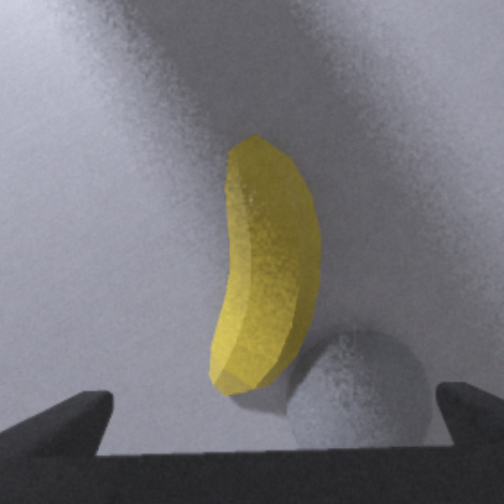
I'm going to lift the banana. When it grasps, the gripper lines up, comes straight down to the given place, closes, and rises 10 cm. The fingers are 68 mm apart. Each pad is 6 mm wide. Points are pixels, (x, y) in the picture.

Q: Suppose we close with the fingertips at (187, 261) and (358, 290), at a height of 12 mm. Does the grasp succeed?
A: Yes.
